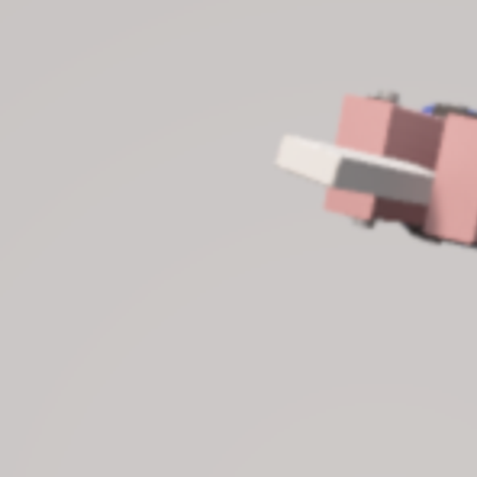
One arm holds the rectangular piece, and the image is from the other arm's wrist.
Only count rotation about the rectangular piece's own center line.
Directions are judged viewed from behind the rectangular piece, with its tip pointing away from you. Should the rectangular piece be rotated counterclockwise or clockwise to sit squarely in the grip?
Clockwise
